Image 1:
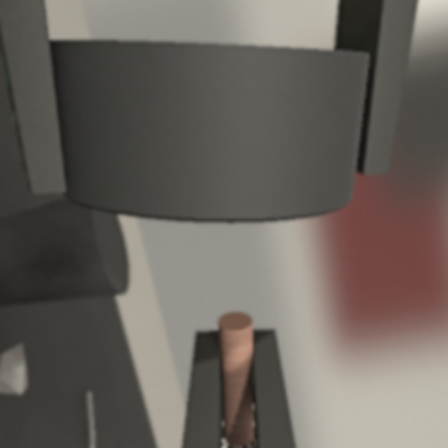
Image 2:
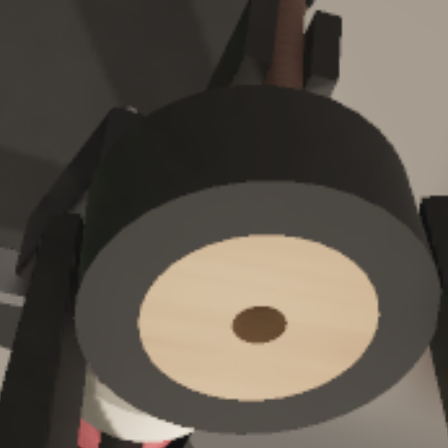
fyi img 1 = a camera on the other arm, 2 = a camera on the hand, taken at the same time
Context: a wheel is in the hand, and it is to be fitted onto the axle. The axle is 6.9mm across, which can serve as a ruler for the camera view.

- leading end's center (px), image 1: (207, 192)
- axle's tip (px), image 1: (235, 320)
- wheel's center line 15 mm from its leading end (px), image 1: (208, 96)
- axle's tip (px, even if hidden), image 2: (281, 110)
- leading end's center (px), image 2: (249, 221)
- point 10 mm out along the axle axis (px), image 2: (279, 153)
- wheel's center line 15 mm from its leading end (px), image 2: (255, 289)
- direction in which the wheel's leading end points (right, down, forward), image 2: [-0.06, -0.69, 0.72]
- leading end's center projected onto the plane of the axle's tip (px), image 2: (258, 103)
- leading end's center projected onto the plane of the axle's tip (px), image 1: (213, 320)
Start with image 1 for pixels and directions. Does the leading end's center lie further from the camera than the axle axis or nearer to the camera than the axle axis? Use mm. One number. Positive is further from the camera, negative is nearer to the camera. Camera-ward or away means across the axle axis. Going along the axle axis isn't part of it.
0.4
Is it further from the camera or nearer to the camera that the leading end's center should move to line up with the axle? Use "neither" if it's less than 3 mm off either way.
neither
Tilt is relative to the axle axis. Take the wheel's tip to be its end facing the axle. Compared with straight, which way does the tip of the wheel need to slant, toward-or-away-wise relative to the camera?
Away from the camera
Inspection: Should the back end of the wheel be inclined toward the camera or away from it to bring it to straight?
The back end should be inclined 11.9° toward the camera.
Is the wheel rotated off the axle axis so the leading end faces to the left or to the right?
left
